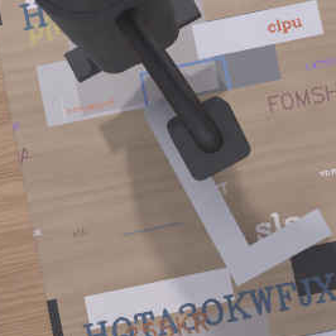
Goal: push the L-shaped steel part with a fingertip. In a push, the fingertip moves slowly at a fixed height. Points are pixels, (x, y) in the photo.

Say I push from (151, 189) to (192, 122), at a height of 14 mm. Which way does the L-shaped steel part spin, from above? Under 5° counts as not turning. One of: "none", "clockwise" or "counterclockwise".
clockwise
